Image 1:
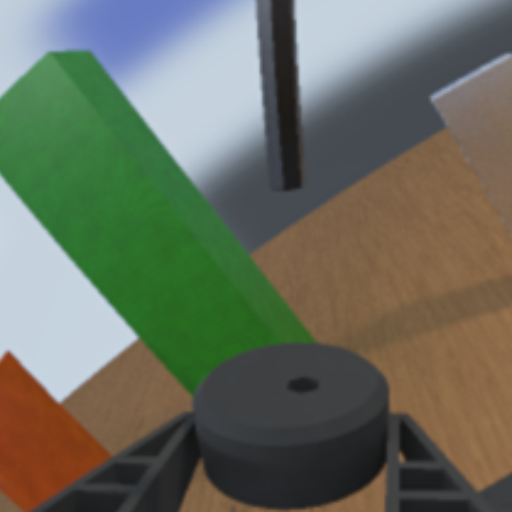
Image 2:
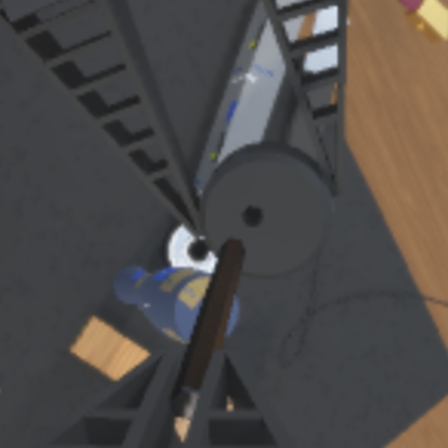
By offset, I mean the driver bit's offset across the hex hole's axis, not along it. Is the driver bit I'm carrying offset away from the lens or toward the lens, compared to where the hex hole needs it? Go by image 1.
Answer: It's offset toward the lens.
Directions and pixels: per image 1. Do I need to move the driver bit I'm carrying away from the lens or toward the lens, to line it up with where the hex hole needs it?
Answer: I need to move it away from the lens.
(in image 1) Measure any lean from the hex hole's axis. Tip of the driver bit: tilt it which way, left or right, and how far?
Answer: 2° to the left
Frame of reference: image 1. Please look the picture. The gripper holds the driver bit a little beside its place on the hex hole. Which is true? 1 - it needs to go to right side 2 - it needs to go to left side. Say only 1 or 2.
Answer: 1
